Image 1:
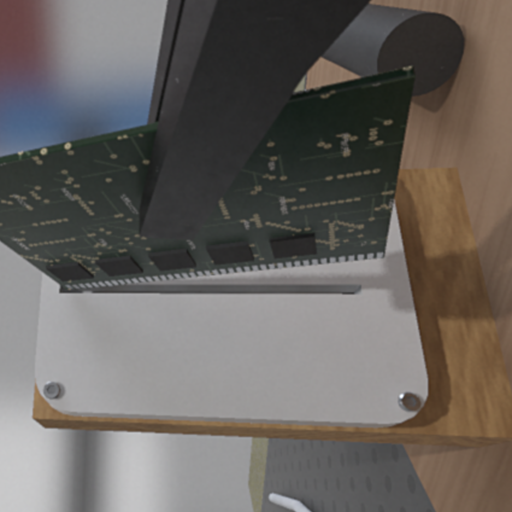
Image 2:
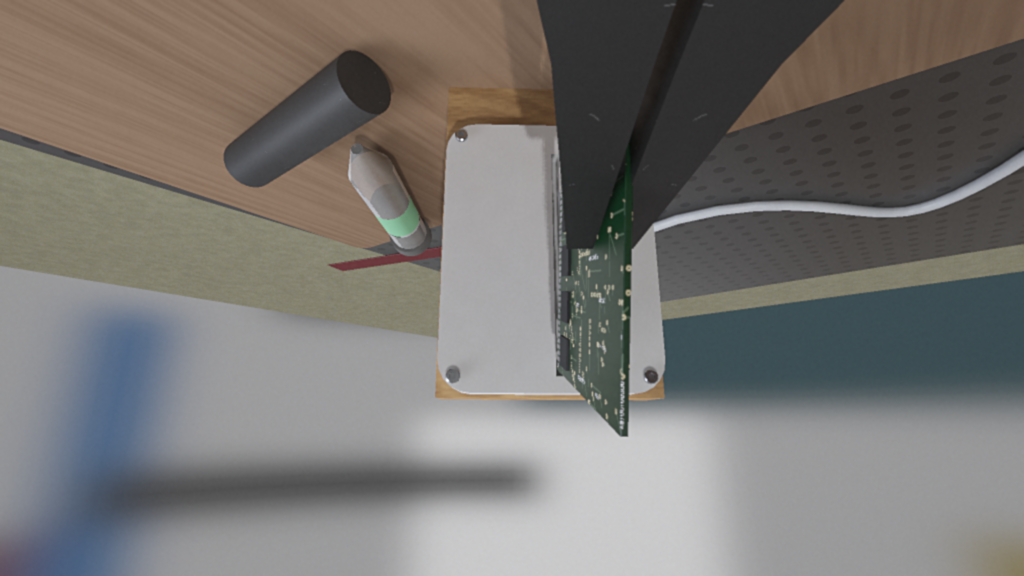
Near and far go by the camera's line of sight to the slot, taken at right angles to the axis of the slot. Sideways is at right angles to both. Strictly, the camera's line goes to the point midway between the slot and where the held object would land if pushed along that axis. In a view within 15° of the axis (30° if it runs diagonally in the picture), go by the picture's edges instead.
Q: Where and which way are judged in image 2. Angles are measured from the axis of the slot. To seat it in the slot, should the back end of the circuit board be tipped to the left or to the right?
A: left

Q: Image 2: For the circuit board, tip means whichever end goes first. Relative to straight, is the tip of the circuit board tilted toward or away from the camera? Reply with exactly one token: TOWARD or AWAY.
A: AWAY

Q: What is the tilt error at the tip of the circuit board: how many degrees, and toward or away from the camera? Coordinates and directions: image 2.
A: 14° away from the camera
